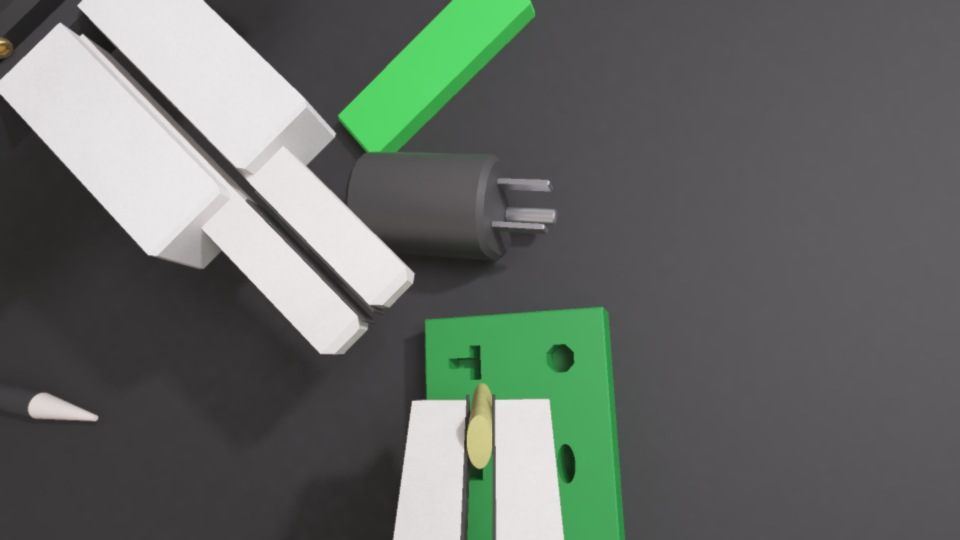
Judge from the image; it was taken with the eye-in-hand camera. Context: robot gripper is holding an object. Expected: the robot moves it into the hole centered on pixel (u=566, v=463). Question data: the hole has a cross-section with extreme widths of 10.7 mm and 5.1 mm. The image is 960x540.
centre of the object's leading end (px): [482, 405]
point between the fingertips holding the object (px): [481, 410]
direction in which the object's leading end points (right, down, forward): [0.02, -0.05, 1.00]
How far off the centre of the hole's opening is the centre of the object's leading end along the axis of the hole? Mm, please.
Unclear when looking along the axis: roughly 32 to 51 mm. A side view would help.
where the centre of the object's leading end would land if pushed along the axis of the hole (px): [520, 401]
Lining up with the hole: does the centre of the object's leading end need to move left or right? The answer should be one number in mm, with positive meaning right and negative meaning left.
+13.0
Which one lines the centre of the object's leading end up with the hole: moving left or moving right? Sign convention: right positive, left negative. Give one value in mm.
+13.0
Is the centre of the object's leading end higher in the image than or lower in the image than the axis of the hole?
higher
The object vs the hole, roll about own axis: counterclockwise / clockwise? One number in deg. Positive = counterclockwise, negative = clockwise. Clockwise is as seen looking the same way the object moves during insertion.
-3
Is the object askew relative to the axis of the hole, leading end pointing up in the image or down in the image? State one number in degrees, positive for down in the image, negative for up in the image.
-13
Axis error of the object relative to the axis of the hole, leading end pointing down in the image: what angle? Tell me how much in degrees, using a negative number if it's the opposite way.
-13
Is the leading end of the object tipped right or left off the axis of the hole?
left
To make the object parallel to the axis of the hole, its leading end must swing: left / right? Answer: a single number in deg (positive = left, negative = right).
-15
